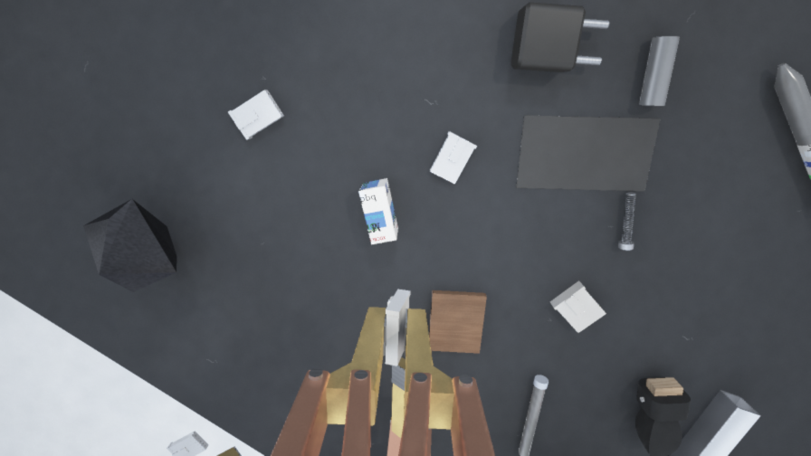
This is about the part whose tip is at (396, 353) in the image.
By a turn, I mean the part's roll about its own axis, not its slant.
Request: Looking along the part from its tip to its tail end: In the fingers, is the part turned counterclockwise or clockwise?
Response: counterclockwise

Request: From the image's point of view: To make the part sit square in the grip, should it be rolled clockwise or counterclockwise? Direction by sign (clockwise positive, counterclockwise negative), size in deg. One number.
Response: -13

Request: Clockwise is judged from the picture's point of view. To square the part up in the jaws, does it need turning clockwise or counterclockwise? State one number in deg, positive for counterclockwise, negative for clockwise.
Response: 13
